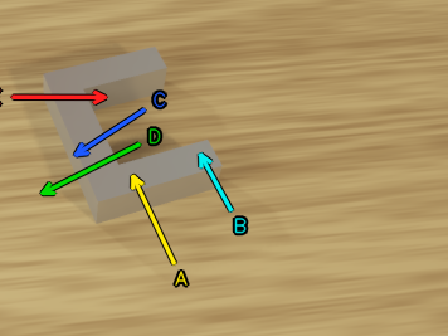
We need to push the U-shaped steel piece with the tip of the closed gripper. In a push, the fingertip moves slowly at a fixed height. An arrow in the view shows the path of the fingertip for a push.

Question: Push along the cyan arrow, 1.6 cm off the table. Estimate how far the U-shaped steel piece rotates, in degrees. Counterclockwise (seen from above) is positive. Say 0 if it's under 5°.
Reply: 14

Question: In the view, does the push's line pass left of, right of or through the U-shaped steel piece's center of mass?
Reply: Right of it

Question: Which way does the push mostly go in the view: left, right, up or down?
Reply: up

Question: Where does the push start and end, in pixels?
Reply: From (230, 210) to (200, 155)
